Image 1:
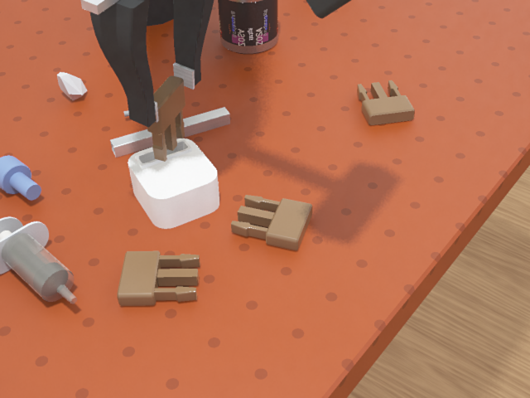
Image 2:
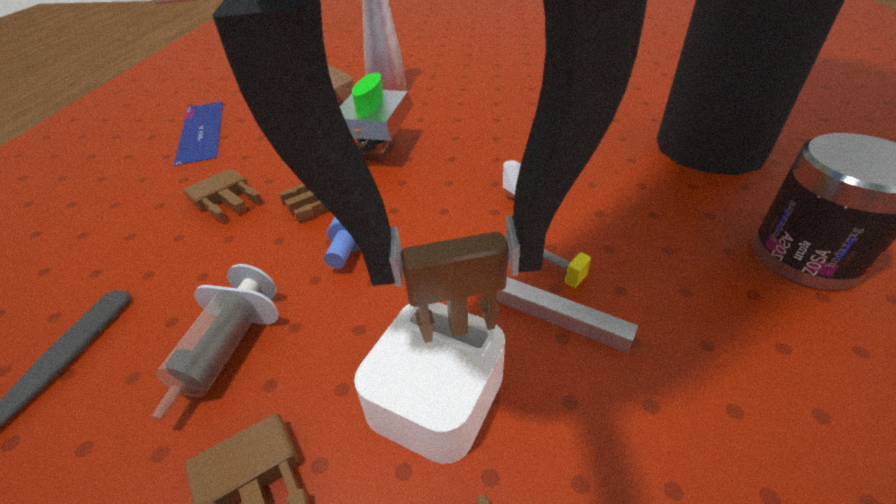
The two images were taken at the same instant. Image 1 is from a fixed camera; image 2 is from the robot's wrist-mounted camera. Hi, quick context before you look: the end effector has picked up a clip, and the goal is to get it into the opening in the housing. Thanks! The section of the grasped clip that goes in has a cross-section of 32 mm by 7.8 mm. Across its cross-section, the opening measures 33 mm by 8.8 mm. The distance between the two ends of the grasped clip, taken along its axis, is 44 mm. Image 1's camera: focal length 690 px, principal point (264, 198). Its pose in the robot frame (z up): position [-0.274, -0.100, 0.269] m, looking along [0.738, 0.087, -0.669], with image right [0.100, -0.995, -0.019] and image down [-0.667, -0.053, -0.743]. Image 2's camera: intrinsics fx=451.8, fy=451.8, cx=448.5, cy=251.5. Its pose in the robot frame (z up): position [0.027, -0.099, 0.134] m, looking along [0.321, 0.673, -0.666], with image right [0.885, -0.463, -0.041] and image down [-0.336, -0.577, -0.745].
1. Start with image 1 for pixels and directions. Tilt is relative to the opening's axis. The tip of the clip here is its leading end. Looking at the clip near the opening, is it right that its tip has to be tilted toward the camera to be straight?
Yes
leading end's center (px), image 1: (169, 147)
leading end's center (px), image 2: (458, 328)
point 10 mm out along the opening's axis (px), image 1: (161, 140)
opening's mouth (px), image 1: (163, 152)
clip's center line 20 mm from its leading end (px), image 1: (167, 122)
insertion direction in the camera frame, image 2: [0.04, 0.74, 0.67]
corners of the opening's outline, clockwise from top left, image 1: (137, 156), (183, 140), (188, 147), (142, 163)
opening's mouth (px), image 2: (448, 327)

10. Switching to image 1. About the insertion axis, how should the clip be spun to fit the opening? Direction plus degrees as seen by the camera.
CW 39°

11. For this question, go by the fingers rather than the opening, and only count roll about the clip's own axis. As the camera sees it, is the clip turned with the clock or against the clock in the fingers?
against
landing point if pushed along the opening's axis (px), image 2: (458, 332)
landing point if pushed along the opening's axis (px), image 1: (170, 150)
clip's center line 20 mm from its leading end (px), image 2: (456, 295)

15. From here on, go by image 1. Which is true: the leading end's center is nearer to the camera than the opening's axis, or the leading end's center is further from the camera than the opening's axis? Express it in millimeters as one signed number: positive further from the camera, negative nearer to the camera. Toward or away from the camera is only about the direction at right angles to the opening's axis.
1.0

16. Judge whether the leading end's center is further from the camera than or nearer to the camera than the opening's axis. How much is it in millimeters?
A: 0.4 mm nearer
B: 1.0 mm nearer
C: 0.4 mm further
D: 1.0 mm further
D
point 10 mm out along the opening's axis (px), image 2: (447, 311)
